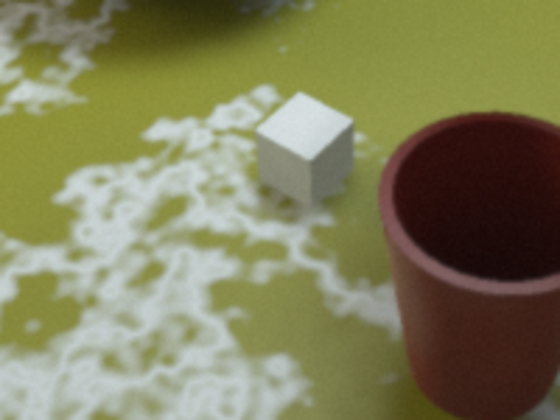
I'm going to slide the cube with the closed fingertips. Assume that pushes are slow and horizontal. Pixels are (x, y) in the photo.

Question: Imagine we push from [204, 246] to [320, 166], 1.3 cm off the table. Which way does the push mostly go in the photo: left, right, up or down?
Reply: right

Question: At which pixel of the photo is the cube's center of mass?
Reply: [305, 150]

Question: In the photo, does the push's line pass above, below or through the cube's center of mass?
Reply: Below it

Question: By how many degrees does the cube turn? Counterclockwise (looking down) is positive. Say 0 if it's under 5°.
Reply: 33
